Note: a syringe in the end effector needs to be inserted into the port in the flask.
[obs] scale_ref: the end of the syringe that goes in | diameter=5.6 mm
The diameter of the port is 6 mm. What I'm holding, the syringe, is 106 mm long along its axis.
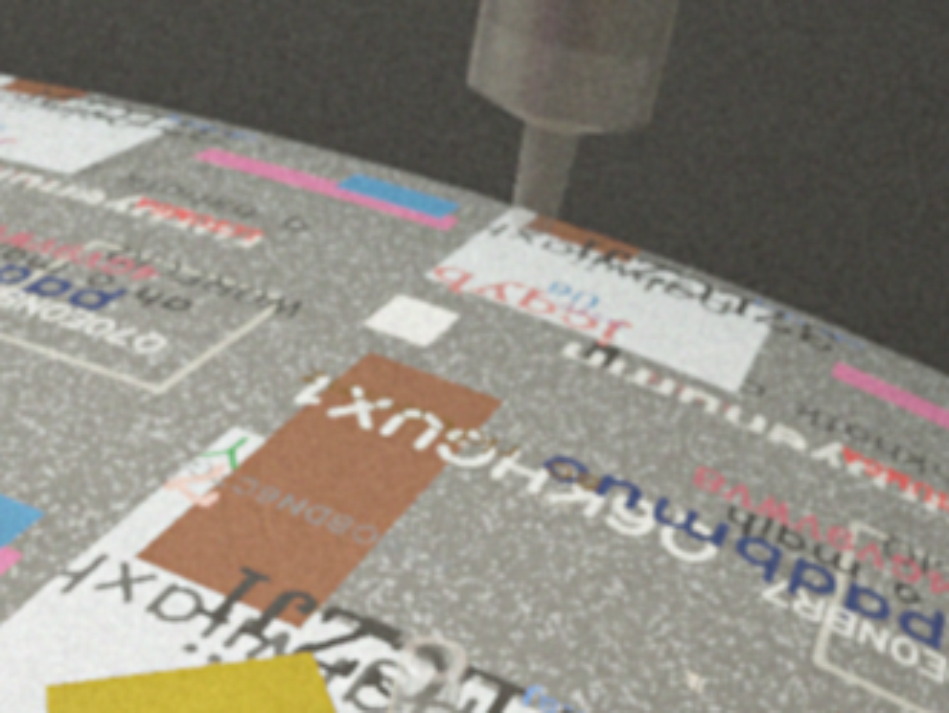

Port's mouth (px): [435, 657]
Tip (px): [530, 227]
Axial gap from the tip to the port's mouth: 63.4 mm
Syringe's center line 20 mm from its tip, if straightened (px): [567, 57]
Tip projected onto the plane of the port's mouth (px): [431, 654]
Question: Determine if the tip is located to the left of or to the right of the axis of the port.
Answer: Left
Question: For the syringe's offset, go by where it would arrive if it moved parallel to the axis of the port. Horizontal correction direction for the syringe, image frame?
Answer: right
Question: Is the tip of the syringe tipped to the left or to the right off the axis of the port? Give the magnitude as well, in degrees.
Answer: Left, 0.1°
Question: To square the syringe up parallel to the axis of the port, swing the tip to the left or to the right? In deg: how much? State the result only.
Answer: Right, 0.1°
